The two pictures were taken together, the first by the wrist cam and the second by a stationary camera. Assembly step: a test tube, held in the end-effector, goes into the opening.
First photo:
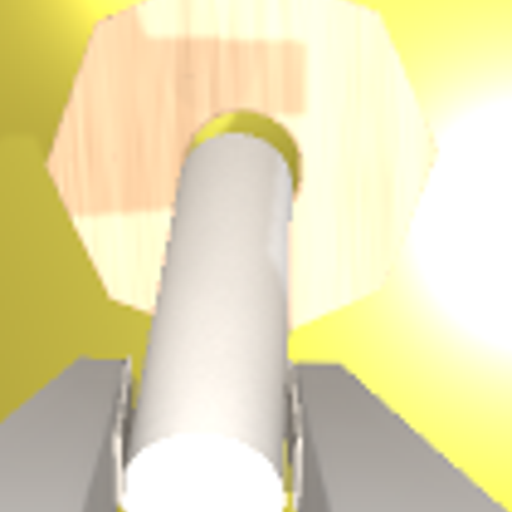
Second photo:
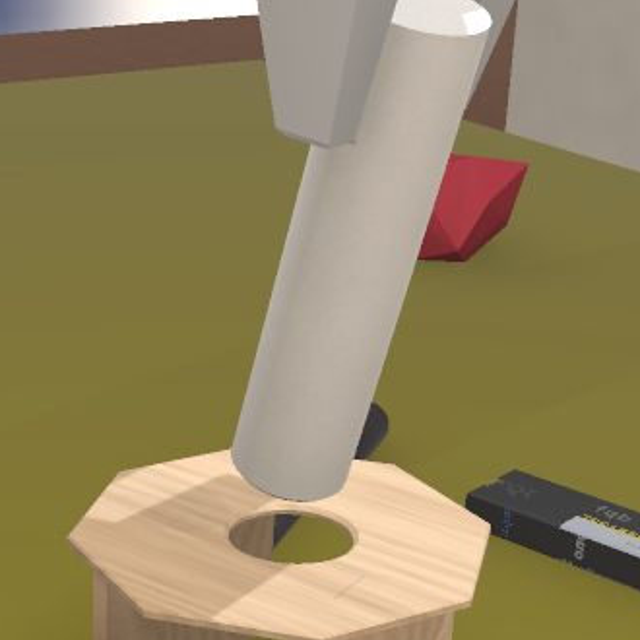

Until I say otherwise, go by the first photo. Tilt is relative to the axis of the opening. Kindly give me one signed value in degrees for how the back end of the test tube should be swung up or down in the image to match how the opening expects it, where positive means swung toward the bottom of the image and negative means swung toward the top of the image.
-16°
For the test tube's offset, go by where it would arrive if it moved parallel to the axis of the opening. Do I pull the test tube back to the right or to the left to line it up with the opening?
right
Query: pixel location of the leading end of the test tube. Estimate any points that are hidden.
x=235, y=182
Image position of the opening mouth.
x=243, y=169
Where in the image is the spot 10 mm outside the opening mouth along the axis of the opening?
x=244, y=181
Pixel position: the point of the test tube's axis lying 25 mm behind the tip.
x=227, y=262
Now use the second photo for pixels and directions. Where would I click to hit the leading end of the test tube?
x=287, y=468
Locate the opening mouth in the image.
x=291, y=532
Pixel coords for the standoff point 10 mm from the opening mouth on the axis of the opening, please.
x=294, y=475
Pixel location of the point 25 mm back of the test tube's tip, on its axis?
x=326, y=334
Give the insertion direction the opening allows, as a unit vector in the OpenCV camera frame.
[-0.01, 0.92, 0.39]
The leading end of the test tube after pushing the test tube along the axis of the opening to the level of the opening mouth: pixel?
x=284, y=535
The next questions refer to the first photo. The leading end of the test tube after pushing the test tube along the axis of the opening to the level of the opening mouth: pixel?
x=234, y=168
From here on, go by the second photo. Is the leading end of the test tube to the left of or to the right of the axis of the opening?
Left
